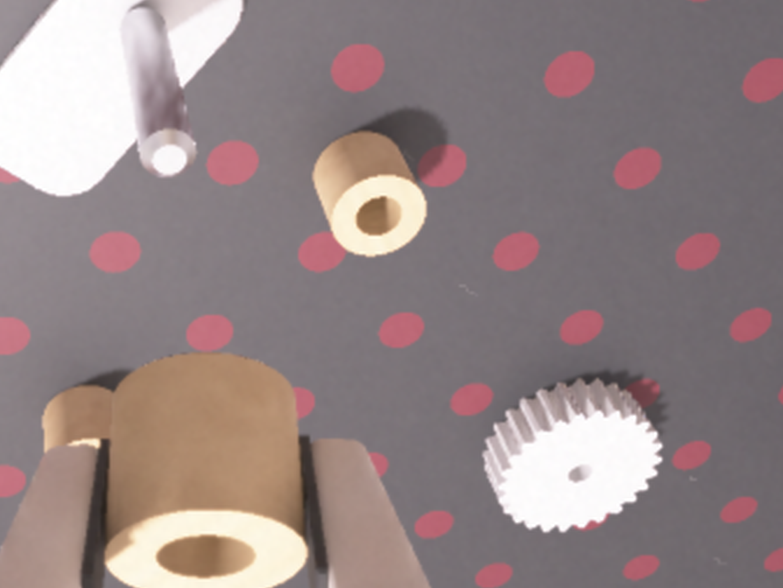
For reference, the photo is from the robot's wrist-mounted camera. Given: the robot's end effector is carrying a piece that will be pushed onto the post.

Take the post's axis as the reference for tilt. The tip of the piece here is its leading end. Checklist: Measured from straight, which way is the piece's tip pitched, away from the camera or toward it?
The tip is pitched 13° toward the camera.

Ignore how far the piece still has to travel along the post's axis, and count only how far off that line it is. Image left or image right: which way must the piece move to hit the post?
Image right

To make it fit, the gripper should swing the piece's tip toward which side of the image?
Left

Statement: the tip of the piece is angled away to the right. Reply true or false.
true

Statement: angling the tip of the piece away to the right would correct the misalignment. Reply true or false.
false

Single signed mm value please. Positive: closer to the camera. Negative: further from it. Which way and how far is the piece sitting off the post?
8.6

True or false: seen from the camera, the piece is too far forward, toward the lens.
True
